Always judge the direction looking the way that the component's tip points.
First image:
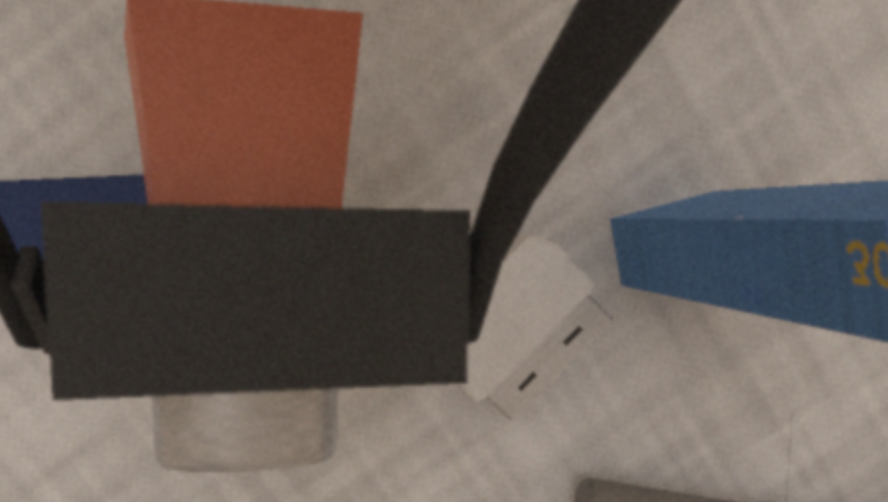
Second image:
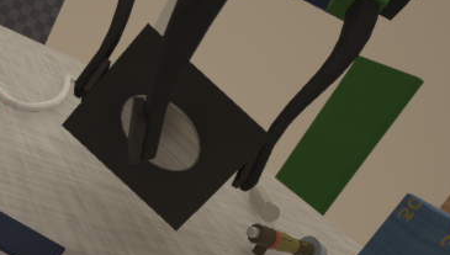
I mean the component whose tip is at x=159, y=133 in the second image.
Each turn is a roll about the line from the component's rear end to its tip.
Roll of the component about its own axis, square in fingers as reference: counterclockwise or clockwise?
Counterclockwise
